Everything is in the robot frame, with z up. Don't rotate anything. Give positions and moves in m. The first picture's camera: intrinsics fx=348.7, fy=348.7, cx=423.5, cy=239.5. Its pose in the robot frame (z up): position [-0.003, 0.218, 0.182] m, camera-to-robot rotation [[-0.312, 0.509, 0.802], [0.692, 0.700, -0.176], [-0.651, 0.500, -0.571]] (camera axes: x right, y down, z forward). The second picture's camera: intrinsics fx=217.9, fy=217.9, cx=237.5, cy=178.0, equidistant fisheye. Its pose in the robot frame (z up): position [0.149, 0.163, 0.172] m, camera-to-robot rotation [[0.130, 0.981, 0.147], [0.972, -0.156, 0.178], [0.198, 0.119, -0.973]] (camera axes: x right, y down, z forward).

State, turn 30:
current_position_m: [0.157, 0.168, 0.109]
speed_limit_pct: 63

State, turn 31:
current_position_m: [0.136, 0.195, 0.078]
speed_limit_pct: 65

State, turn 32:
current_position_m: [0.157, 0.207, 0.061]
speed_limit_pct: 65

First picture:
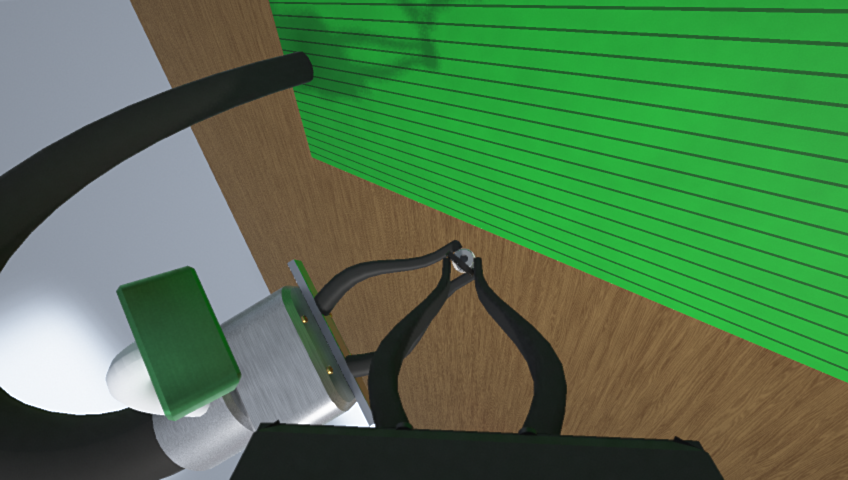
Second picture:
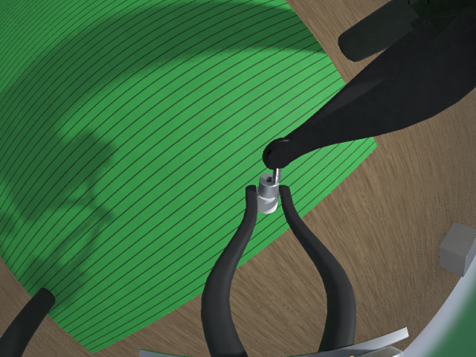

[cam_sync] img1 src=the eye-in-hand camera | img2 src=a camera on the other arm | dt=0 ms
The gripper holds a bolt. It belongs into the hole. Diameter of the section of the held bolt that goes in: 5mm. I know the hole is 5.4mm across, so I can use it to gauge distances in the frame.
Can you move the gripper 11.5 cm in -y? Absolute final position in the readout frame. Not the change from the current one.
[0.157, 0.092, 0.061]
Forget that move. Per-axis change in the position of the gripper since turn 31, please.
[0.021, 0.012, -0.017]
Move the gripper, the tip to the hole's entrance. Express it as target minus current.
[-0.001, -0.002, -0.005]
